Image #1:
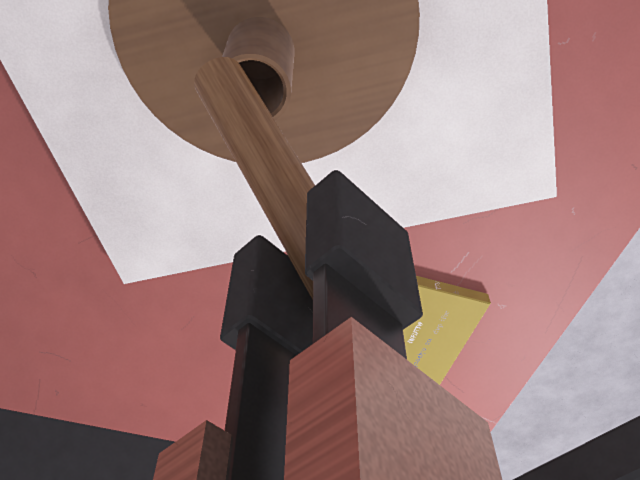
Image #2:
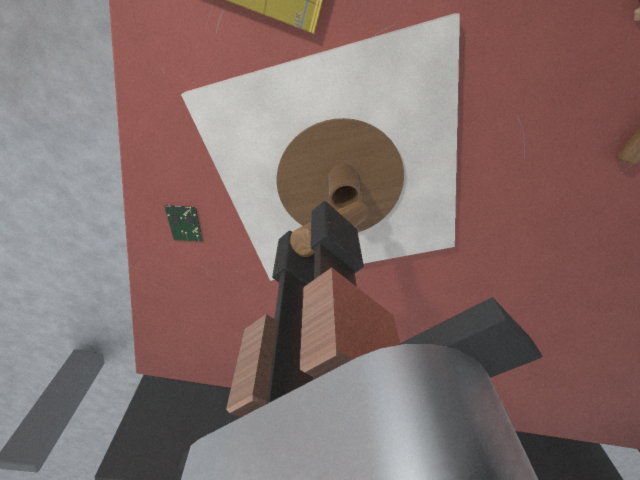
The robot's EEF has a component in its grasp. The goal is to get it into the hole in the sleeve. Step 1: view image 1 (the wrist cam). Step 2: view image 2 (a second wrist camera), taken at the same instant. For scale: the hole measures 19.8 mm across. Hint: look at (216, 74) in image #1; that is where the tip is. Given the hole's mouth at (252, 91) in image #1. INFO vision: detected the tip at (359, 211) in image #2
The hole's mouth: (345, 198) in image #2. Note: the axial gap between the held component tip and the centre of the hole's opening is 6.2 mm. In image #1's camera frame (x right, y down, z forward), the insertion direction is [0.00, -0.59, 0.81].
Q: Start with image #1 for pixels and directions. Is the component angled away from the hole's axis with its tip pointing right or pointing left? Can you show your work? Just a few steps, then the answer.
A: Tip at (216, 74)
50 mm back along its center line: (285, 191)
If it were straight, that would be at (190, 154)
The difference has a component of 102.2 px right
At about 3.93 px/mm, that's 102.2 / 3.93 = 26.0 mm
Its tail end leans asin(26.0 / 50) = 31° that way, so its tip points left
=> Left

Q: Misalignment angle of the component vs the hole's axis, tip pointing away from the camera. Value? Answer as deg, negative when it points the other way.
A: -11

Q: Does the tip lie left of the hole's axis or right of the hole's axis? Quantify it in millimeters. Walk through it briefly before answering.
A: Tip at (216, 74), hole at (252, 91)
Gap along the axis ≈ 6.2 mm
Pushed straight in, it lands at (218, 67)
Its miss has a component of 38.9 px left
Scale that way ≈ 3.21 px/mm
Offset = 38.9 / 3.21 = 12.1 mm
=> 12.1 mm left

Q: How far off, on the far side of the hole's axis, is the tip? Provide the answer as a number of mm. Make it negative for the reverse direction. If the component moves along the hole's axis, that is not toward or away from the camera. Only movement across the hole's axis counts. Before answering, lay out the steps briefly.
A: Image #1: tip at (216, 74), hole at (252, 91)
Image #2: tip at (359, 211), hole at (345, 198)
Let g be the gap along the axis, d the offset away from image #1's camera, and s the offset to the right in image #1
s ≈ -12.1 mm
In image #1 it looks -2.4 mm out along the axis: 0.41 g + 0.91 d + 0.06 s = -2.4
In image #2 it looks 11.6 mm out along the axis: 0.5 g - 0.76 d - 0.41 s = 11.6
Solving: g = 6.2 mm, d = -4.6 mm
=> -4.6
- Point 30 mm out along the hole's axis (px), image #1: (243, 134)
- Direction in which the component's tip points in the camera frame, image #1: [-0.45, -0.75, 0.49]
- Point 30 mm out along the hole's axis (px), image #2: (349, 220)
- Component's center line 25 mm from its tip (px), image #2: (347, 218)
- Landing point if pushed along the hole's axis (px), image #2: (358, 207)
